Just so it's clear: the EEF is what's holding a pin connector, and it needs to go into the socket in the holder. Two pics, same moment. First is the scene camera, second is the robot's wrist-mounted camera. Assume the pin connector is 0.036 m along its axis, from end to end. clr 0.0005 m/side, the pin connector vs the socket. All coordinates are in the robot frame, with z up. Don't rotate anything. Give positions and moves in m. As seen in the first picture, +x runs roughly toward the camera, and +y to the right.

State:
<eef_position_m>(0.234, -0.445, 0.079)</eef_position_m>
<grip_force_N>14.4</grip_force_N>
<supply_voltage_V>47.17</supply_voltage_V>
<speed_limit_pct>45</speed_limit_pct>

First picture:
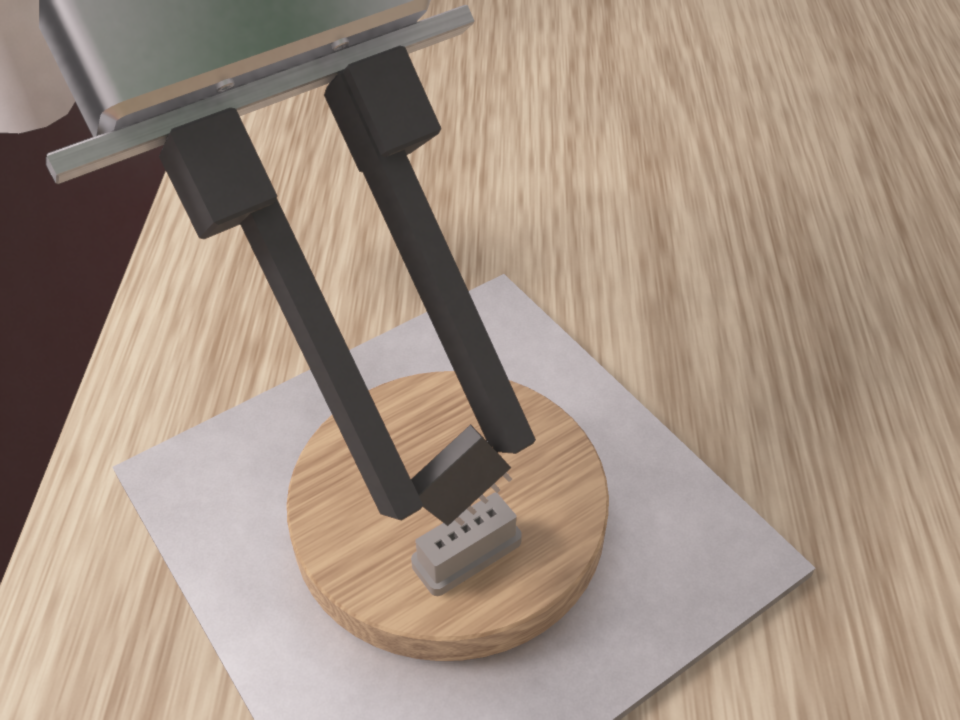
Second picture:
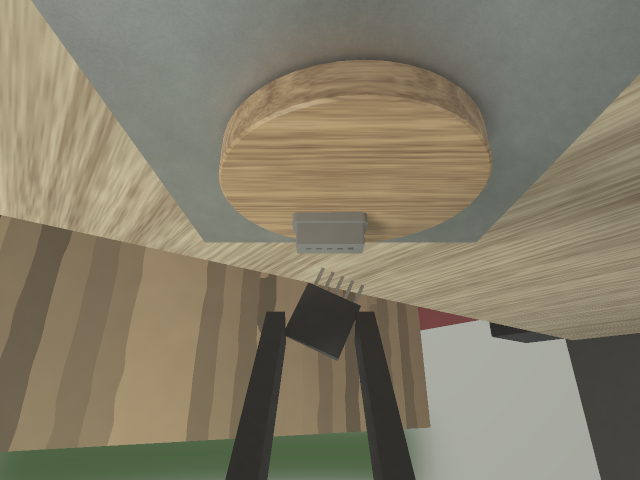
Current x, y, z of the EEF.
(0.234, -0.445, 0.079)
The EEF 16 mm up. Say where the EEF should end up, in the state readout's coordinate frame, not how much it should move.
(0.234, -0.445, 0.095)
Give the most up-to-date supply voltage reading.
47.17 V
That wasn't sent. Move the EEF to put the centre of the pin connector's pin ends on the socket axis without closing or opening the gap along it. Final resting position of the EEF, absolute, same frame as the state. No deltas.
(0.234, -0.451, 0.079)
